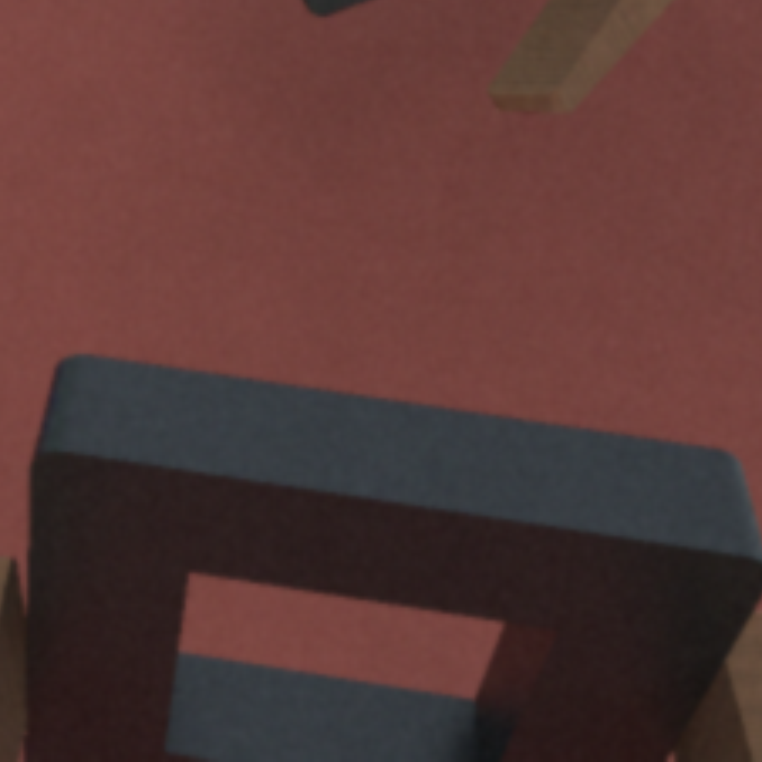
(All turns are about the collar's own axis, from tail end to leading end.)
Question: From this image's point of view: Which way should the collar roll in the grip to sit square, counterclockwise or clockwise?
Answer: Counterclockwise
